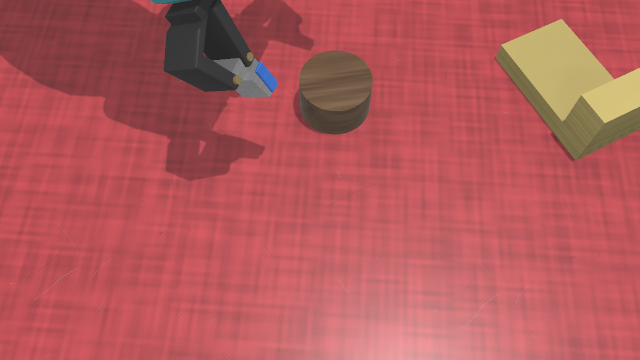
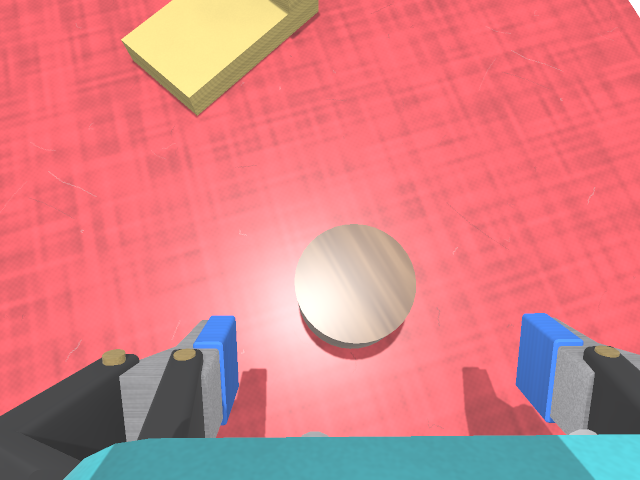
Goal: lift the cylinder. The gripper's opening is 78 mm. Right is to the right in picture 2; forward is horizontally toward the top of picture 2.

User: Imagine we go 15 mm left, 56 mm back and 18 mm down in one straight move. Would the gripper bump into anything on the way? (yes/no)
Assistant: no
